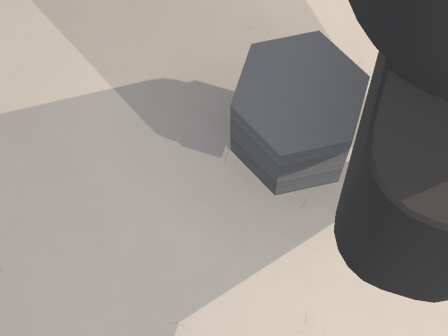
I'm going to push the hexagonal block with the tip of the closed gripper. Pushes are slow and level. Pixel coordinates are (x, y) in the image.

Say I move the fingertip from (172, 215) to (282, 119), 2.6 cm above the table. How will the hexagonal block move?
It slides along with almost no turn.
